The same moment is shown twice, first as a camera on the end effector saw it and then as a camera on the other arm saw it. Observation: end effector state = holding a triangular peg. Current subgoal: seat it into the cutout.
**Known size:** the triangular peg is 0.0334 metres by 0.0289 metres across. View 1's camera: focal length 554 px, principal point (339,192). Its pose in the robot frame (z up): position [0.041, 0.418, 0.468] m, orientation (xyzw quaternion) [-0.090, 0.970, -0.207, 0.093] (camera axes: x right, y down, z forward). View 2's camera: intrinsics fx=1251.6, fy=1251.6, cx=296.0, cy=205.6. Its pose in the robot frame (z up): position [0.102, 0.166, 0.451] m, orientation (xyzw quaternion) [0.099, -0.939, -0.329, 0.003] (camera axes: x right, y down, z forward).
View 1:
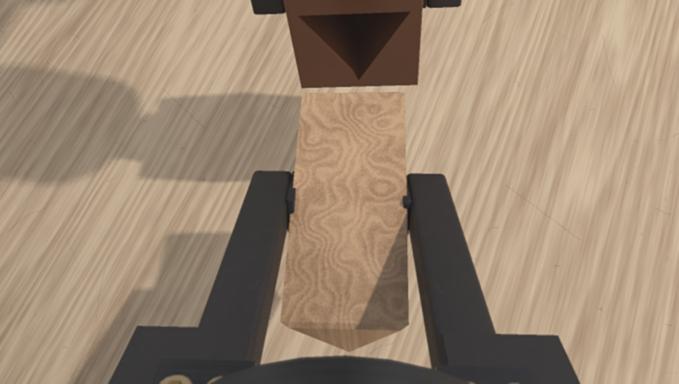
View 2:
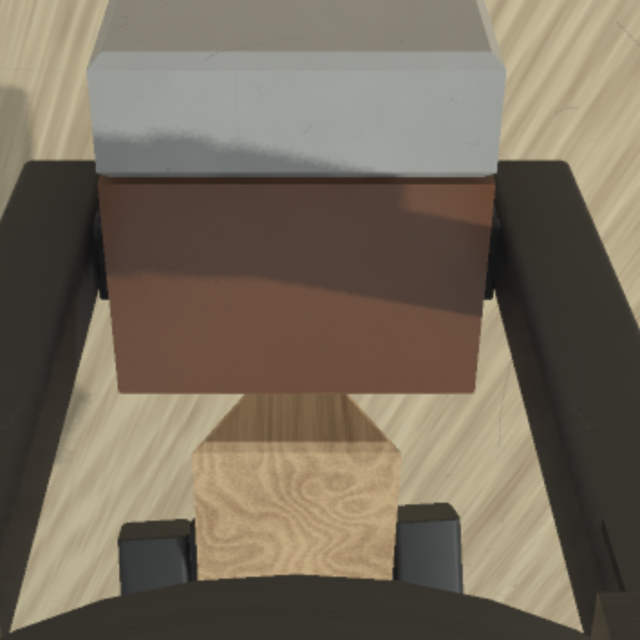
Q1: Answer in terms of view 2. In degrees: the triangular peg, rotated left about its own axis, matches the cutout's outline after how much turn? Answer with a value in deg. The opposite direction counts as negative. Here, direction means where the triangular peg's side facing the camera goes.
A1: 1
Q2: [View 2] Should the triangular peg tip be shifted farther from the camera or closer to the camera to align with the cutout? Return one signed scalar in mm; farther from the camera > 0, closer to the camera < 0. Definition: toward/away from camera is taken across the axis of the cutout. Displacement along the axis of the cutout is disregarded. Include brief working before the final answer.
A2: View 2: leading end at (296,405), cutout at (296,278)
View 1: leading end at (354,108), cutout at (355,38)
Let g be the gap along the axis, d the offset away from view 2's camera, and s the offset to the right in view 2
s ≈ 0.0 mm
In view 2 it looks 20.9 mm out along the axis: 0.81 g - 0.58 d = 20.9
In view 1 it looks 23.1 mm out along the axis: 0.69 g + 0.72 d - 0.05 s = 23.1
Solving: g = 28.9 mm, d = 4.4 mm
Answer: -4.4
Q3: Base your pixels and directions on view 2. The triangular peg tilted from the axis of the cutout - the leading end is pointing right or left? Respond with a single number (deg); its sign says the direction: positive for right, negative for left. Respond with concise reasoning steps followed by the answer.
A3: Leading end at (296,405)
30 mm back along its center line: (294,530)
If it were straight, that would be at (296,534)
The difference has a component of 1.8 px left
At about 5.62 px/mm, that's 1.8 / 5.62 = 0.3 mm
Its rear end leans asin(0.3 / 30) = 1° that way, so its leading end points right
Answer: 1
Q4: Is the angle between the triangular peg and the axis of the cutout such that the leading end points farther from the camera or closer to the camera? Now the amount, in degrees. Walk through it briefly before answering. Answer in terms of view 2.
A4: Leading end at (296,405)
30 mm back along its center line: (294,530)
If it were straight, that would be at (296,534)
The difference has a component of 3.4 px farther from the camera
At about 4.24 px/mm, that's 3.4 / 4.24 = 0.8 mm
Its rear end leans asin(0.8 / 30) = 2° that way, so its leading end points closer to the camera
Answer: 2° closer
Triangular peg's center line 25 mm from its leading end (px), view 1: (352,171)
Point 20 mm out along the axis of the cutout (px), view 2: (296,381)
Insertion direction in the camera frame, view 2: [0.00, -0.85, -0.53]
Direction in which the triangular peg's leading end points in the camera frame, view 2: [0.01, -0.83, -0.56]
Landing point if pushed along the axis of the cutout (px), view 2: (296,262)
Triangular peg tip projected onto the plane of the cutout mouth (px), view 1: (356,47)
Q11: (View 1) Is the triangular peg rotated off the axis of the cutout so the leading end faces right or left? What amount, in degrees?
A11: 0°
